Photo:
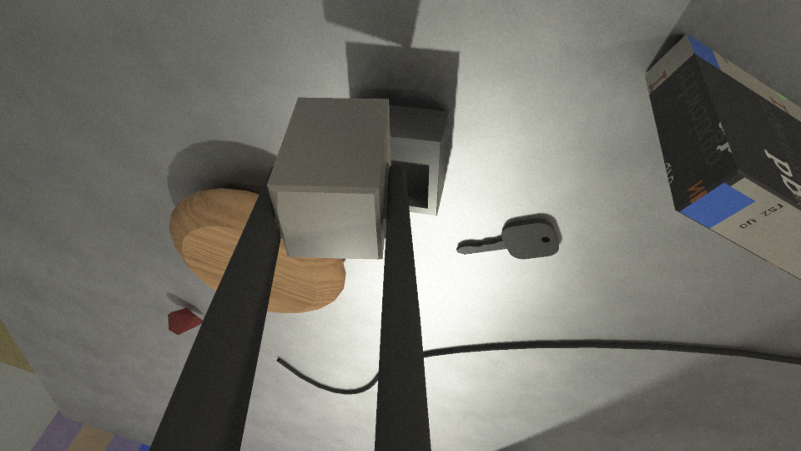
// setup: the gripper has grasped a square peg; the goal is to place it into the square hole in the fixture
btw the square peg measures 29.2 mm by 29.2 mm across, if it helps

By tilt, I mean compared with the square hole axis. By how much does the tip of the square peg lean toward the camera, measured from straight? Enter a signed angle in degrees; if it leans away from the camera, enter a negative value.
-5°
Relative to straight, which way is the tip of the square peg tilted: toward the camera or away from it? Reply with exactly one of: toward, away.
away
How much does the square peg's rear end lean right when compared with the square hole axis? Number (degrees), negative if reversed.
9
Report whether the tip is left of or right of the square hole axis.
left
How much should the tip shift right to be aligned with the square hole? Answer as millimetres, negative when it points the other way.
19.7
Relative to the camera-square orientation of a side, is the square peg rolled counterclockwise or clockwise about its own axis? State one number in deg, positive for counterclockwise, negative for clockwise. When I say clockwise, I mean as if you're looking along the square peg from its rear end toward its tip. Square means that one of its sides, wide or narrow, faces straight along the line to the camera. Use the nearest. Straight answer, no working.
15
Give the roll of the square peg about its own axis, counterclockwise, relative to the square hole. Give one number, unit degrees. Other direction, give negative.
0
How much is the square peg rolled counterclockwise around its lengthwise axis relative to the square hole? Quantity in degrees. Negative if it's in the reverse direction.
0
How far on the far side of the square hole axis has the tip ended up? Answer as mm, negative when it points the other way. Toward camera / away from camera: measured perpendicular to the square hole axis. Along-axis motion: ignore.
-18.6
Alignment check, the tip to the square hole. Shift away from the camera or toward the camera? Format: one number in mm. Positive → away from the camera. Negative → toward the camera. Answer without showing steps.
18.6
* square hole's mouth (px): (389, 175)
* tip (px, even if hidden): (347, 133)
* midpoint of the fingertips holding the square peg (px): (339, 173)
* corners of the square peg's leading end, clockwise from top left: (303, 98), (385, 100), (387, 164), (314, 163)
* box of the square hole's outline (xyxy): [347, 138, 429, 208]
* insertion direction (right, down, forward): [0.21, -0.73, 0.65]
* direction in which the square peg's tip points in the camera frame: [0.05, -0.73, 0.68]
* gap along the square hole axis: 7.9 mm
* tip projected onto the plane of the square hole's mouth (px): (354, 120)
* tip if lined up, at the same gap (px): (384, 189)
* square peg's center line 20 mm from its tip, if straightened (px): (329, 171)
